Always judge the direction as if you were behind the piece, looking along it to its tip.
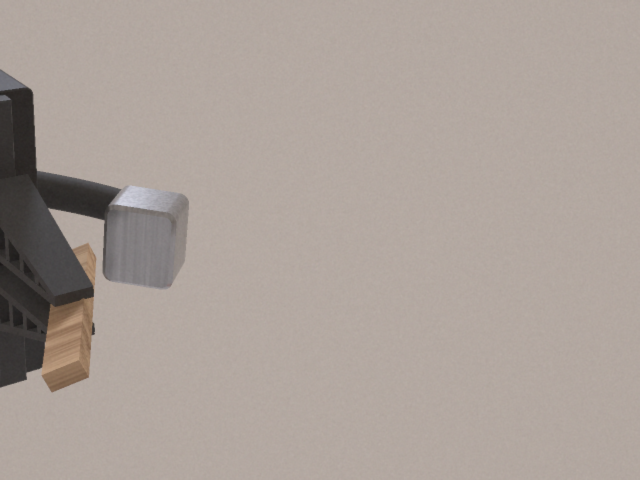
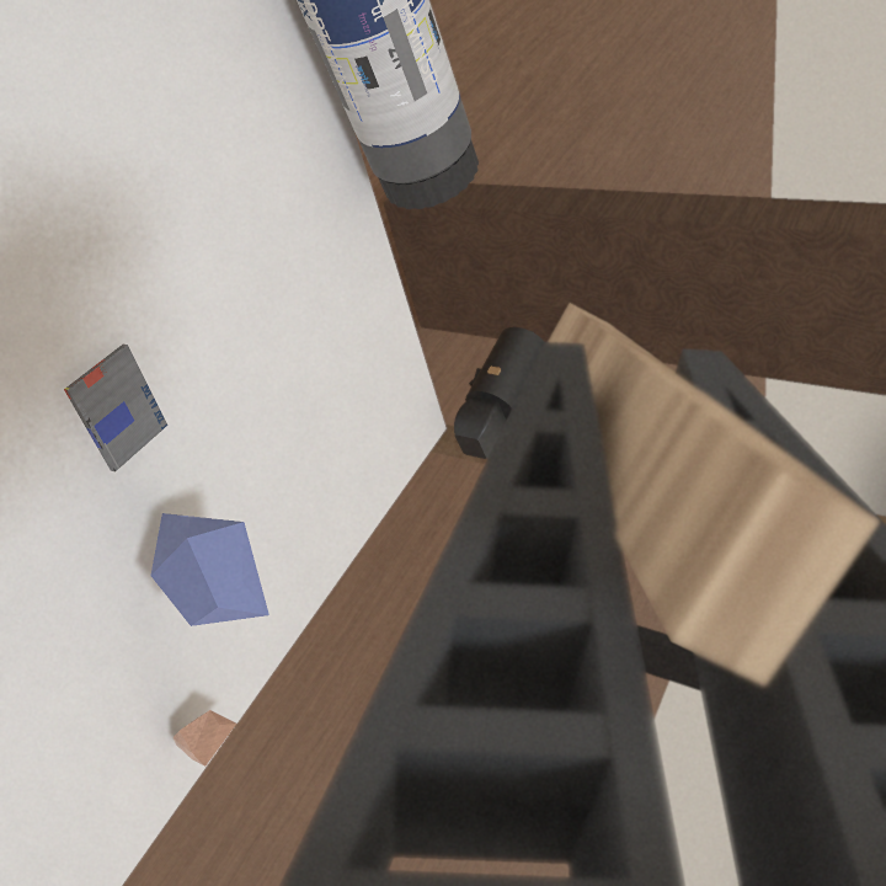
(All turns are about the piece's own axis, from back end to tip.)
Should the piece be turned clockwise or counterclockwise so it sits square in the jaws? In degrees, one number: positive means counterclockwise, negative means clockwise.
24
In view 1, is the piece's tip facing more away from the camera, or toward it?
toward
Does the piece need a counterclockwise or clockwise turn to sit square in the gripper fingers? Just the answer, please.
counterclockwise
